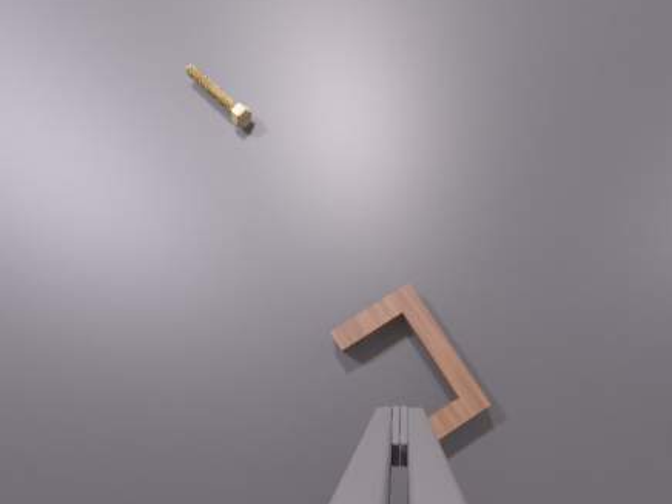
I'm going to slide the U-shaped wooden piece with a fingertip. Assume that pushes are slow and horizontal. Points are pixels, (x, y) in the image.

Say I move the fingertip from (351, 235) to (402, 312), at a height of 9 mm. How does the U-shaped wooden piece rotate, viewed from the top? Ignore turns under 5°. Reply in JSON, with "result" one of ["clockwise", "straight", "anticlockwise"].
{"result": "straight"}
